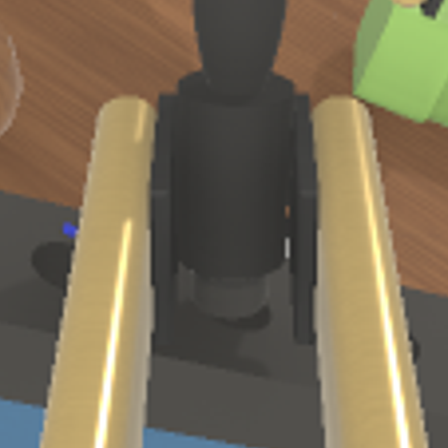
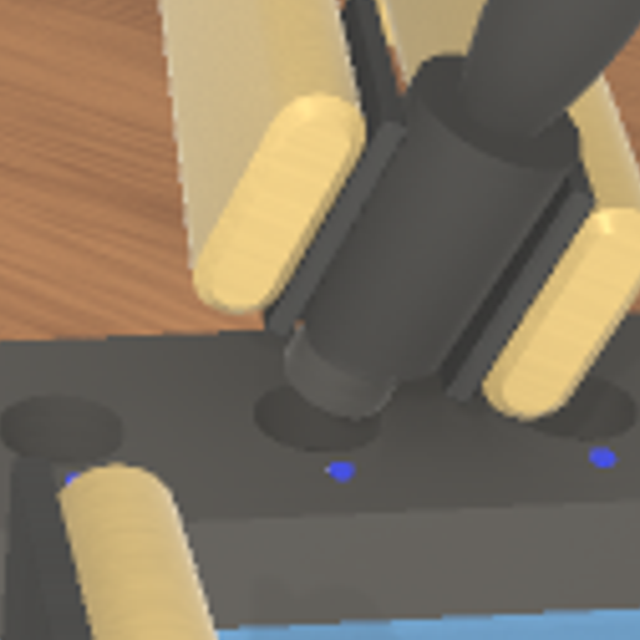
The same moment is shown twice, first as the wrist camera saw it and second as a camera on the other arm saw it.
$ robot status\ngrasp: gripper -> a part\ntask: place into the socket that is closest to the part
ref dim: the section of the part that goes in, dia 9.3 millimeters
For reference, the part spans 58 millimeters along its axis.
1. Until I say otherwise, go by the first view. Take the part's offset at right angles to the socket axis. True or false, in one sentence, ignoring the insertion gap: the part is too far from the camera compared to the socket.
False, it is not too far from the camera.

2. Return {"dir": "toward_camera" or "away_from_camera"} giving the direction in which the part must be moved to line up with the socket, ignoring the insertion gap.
{"dir": "away_from_camera"}

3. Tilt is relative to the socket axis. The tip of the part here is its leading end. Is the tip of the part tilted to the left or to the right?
The tip is tilted to the right.

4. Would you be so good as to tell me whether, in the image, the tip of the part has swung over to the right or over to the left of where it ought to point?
It has swung 20° over to the right.

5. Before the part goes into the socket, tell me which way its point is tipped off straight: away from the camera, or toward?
Toward
